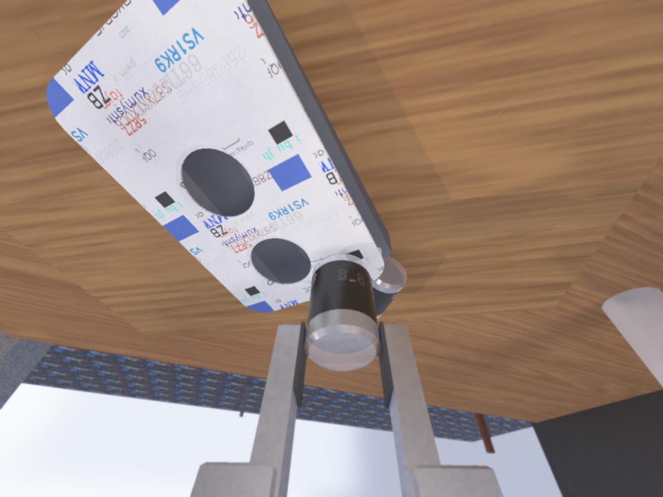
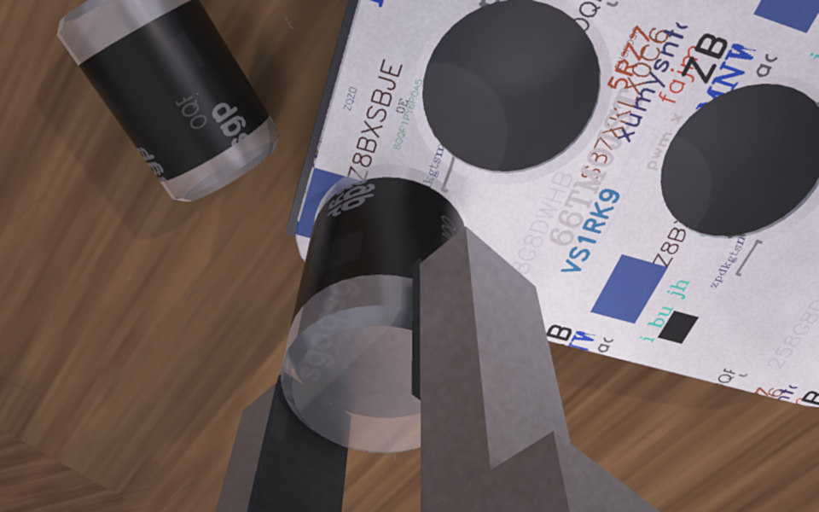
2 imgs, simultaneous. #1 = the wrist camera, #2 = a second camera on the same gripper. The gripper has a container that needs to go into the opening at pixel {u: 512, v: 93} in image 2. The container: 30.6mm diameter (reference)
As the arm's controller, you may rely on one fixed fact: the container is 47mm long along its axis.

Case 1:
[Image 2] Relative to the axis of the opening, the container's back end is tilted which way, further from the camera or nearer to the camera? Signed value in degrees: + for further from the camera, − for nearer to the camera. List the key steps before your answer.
Leading end at (390, 227)
30 mm back along its center line: (384, 322)
If it were straight, that would be at (391, 312)
The difference has a component of 8.1 px further from the camera
At about 4.89 px/mm, that's 8.1 / 4.89 = 1.7 mm
Its back end leans asin(1.7 / 30) = 3° that way, so its leading end points nearer to the camera
Answer: +3
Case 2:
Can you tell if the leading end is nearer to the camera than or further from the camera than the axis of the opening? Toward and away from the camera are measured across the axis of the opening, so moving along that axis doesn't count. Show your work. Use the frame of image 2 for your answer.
Image 2: leading end at (390, 227), opening at (512, 93)
Image 1: leading end at (341, 273), opening at (280, 264)
Let g be the gap along the axis, d the offset away from image 2's camera, and s the offset to the right in image 2
s ≈ -28.5 mm
In image 2 it looks 13.1 mm out along the axis: 0.35 g + 0.9 d + 0.26 s = 13.1
In image 1 it looks -5.6 mm out along the axis: 0.69 g - 0.71 d - 0.14 s = -5.6
Solving: g = 6.8 mm, d = 20.1 mm
Answer: Further
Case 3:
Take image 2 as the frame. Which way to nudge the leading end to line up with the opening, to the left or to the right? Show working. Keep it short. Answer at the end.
Leading end at (390, 227), opening at (512, 93)
Gap along the axis ≈ 6.7 mm
Pushed straight in, it lands at (390, 211)
Its miss has a component of 141.3 px to the left
Scale that way ≈ 4.95 px/mm
Offset = 141.3 / 4.95 = 28.5 mm
Answer: Right
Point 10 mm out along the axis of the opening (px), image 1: (275, 276)
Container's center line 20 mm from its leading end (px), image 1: (341, 302)
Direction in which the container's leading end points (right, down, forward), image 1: [0.02, -0.60, 0.80]
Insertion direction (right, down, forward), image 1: [0.09, -0.61, 0.79]
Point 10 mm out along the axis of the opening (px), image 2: (520, 111)
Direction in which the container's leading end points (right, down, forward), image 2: [0.01, -0.56, 0.83]
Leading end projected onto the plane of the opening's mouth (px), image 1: (342, 265)
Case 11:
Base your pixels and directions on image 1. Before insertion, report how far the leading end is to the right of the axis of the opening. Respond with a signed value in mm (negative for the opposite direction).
+33.8
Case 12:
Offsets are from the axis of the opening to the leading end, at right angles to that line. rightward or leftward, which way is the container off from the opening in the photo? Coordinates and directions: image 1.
rightward
